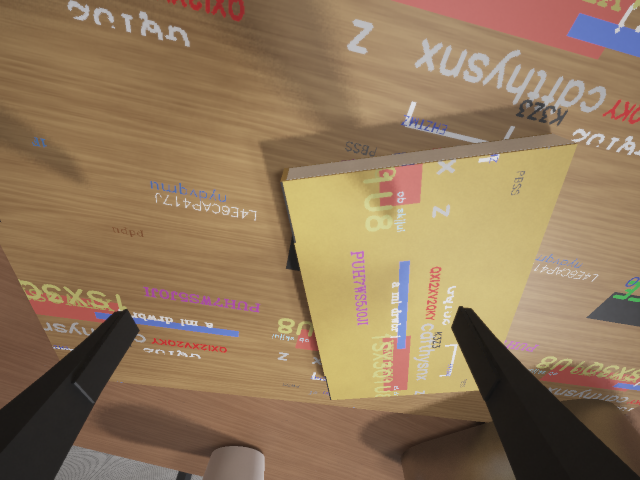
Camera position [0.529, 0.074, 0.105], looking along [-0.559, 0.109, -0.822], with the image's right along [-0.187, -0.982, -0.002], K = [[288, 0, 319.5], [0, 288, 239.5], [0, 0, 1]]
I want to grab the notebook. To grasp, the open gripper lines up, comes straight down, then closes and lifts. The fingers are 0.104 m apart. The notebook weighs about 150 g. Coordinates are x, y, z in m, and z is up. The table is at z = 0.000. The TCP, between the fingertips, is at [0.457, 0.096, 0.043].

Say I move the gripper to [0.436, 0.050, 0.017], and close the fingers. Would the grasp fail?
Yes
